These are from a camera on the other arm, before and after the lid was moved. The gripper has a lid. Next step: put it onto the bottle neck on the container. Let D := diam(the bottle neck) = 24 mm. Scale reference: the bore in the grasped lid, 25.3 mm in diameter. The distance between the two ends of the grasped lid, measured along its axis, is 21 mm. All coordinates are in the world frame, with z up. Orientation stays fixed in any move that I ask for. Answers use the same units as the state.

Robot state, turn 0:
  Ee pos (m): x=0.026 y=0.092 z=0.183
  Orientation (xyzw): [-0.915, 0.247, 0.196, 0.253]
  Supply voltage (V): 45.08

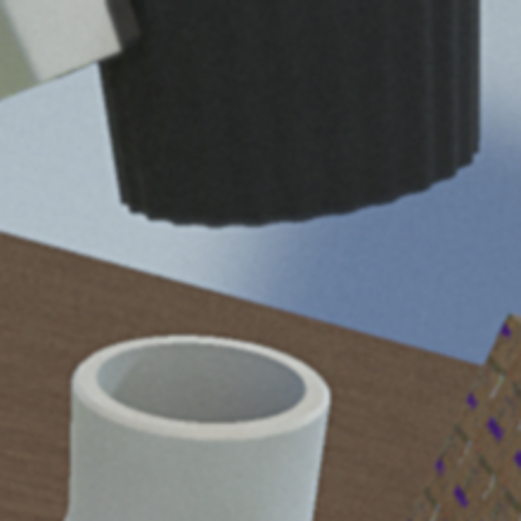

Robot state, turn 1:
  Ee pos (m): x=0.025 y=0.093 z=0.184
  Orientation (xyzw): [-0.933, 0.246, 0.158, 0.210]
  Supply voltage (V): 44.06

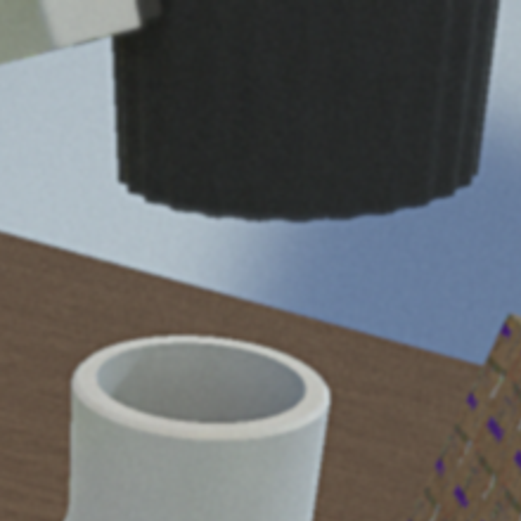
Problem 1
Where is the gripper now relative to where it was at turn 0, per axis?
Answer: x=-0.001 y=0.001 z=0.001
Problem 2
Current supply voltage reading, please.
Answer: 44.06 V
